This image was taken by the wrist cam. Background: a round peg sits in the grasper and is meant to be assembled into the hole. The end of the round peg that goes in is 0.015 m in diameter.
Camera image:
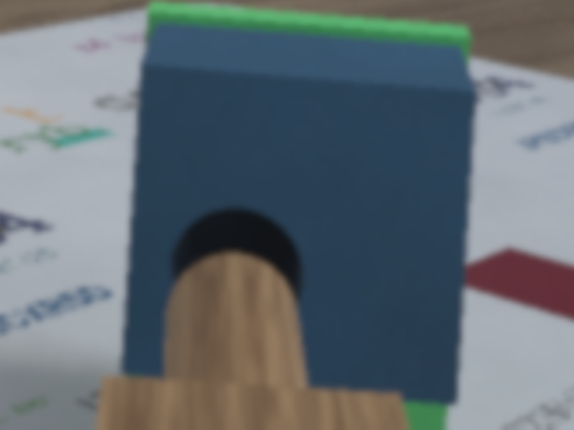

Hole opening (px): (236,275)
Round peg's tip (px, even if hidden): (231,312)
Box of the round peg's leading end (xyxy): [184, 265, 278, 360]
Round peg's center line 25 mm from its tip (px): (235,399)
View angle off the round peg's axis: 20°
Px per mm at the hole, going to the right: 8.3
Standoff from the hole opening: 0.0108 m
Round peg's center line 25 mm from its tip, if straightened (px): (222,398)
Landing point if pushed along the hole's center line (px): (234,281)
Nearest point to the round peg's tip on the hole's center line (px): (232,306)

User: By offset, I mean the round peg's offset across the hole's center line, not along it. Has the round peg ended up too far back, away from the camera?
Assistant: Yes

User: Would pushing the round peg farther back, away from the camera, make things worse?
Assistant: Yes

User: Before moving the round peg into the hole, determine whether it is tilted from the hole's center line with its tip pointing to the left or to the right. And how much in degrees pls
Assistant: Left, 3°

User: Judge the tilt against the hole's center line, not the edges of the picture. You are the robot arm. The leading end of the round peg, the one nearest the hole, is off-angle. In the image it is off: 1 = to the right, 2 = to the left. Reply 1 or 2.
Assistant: 2
